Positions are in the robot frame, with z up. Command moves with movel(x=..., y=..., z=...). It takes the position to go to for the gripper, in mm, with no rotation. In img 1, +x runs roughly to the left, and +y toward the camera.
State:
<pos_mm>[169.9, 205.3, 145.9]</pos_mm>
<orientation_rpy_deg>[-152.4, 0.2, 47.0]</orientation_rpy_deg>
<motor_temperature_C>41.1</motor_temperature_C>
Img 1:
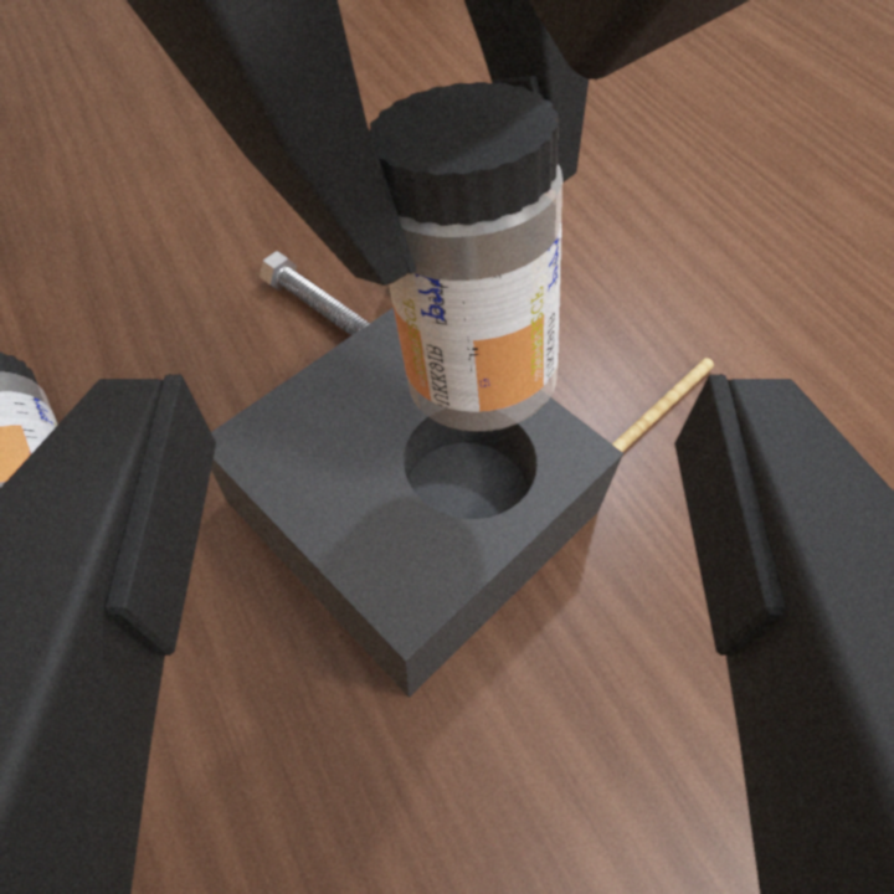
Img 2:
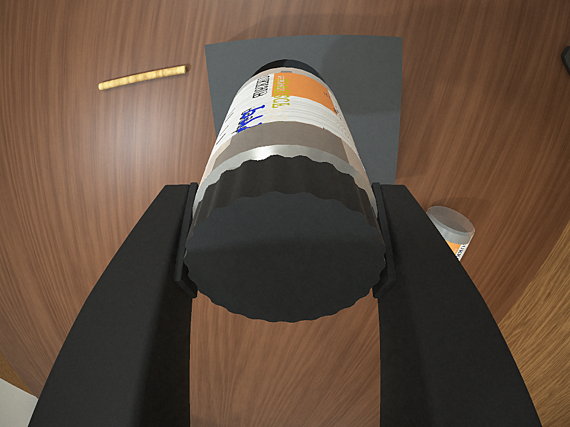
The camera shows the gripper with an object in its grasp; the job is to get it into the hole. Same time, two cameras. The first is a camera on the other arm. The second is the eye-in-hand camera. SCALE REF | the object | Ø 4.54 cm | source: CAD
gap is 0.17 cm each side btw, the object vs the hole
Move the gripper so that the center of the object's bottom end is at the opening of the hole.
movel(x=171.2, y=205.1, z=99.1)
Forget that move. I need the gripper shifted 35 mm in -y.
movel(x=169.9, y=170.3, z=145.9)
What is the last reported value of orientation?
[-152.4, 0.2, 47.0]
